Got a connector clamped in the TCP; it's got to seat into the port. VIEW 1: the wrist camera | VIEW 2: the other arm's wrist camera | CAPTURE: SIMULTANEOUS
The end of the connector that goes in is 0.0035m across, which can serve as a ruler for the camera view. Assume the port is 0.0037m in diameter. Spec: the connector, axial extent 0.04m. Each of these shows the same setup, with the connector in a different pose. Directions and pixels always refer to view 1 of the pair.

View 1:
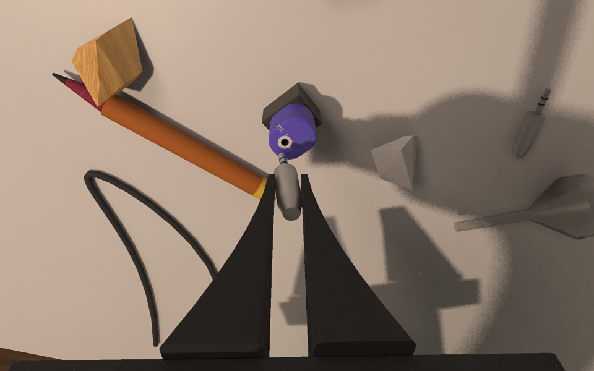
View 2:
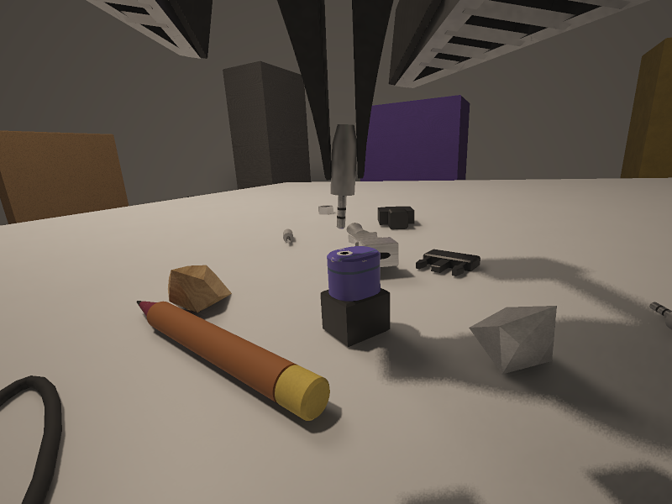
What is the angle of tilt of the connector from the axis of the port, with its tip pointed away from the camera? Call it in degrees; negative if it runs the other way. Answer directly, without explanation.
-2

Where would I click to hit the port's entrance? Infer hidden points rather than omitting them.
x=284, y=142

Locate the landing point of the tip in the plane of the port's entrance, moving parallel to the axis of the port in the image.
x=282, y=143

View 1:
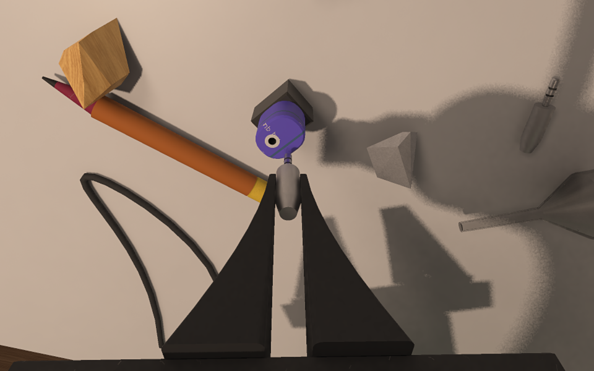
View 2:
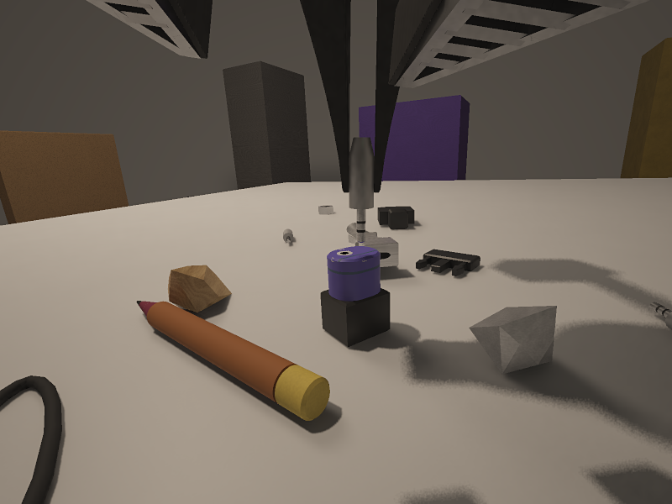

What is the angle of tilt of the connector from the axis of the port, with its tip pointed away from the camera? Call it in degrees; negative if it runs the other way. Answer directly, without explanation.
-1

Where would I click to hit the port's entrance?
x=272, y=141

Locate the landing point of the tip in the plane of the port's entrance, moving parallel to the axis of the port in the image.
x=288, y=149

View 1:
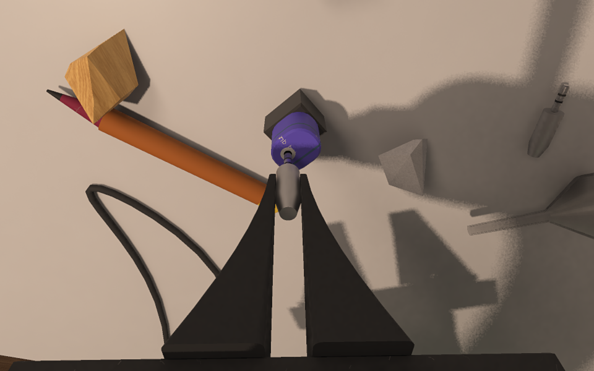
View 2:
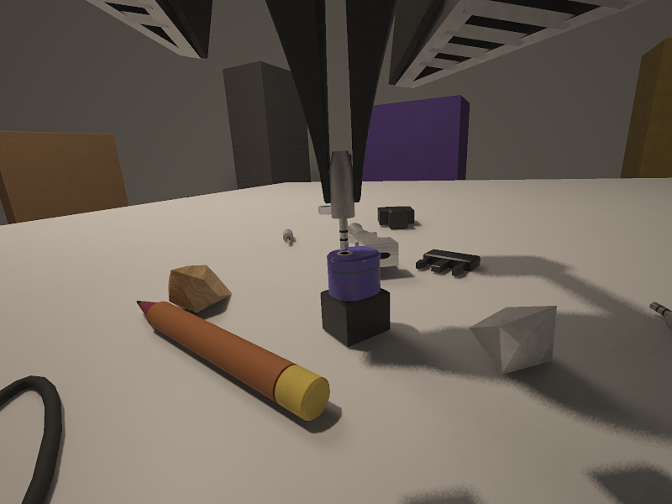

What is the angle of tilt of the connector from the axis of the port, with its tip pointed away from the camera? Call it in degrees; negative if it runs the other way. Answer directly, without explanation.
0

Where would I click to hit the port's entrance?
x=287, y=154

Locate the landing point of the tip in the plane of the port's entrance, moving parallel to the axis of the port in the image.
x=287, y=154

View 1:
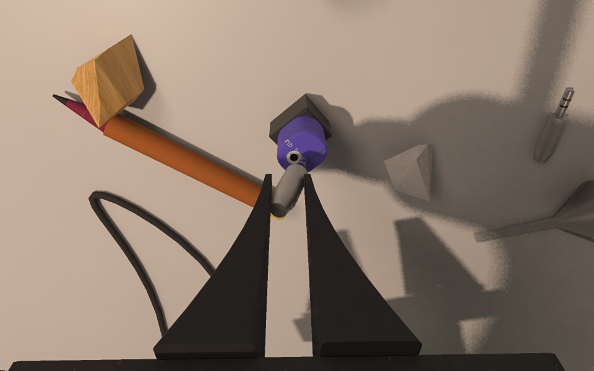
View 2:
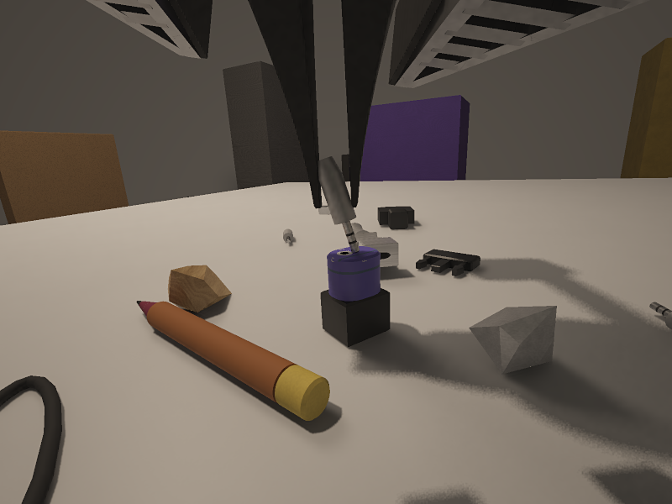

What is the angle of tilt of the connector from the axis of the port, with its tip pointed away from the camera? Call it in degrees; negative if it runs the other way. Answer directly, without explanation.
2

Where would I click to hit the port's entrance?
x=294, y=157

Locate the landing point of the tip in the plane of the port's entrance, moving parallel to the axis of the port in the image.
x=305, y=158
